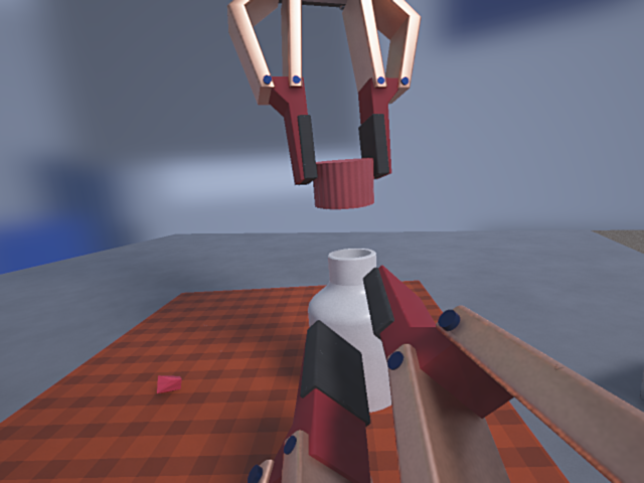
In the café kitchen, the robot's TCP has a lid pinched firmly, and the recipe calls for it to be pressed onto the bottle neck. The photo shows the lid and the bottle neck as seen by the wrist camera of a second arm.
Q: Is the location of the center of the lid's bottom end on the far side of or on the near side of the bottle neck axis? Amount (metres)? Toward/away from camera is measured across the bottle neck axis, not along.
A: Unclear from this view: somewhere between 0.0100 m to the near side and 0.0020 m to the far side. I'd look again from closer, or from another side.

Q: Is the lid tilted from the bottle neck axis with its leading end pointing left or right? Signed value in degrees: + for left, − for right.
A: 0

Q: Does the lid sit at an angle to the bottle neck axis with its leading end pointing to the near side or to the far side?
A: far side

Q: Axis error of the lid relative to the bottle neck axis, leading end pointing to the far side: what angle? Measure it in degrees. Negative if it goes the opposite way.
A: +5

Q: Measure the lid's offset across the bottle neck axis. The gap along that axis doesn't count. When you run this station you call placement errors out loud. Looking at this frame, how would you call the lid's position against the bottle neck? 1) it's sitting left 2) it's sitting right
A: 1

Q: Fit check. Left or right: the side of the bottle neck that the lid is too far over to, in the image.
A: Left
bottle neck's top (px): [351, 253]
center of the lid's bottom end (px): [344, 203]
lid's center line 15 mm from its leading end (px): [343, 178]
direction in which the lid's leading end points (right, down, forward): [0.07, 0.95, 0.29]
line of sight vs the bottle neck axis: 77°
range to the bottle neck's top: 20.8 cm
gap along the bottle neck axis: 0.0311 m
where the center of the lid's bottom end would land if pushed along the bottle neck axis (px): [347, 254]
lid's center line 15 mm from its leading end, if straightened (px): [342, 178]
